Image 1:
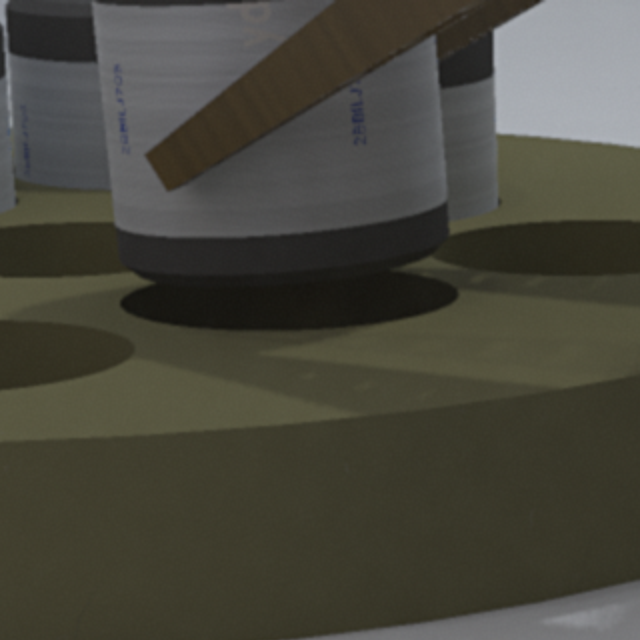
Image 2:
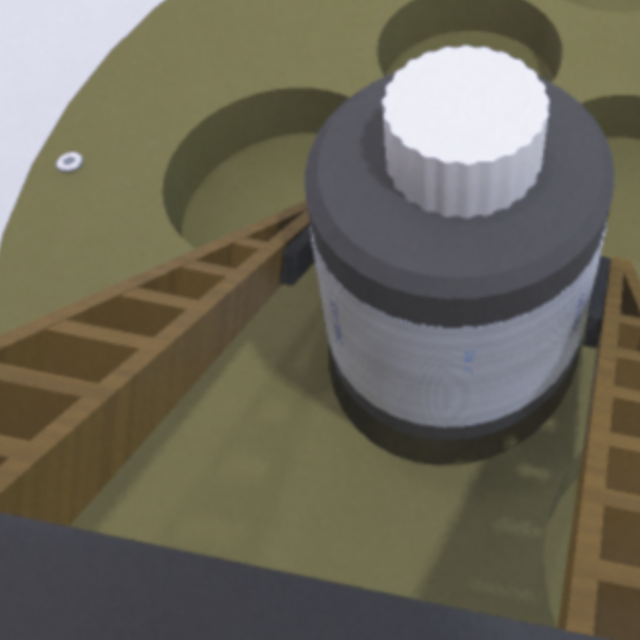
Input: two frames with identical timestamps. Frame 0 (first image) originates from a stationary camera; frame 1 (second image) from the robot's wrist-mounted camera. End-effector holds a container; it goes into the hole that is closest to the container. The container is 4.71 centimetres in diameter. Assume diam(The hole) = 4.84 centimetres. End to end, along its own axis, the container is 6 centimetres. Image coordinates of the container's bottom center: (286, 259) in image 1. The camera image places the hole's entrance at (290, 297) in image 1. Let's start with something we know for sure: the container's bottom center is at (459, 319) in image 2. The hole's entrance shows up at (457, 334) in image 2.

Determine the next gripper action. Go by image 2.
Tilt the container's top 3 degrees toward the viewer, pivoting on its bottom. Then slide it straight in.
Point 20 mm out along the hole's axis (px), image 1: (284, 157)
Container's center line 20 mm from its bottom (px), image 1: (273, 118)
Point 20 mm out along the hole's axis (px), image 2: (458, 282)
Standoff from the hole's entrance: 5.5 mm
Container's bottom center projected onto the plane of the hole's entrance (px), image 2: (459, 332)
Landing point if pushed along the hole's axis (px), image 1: (287, 297)
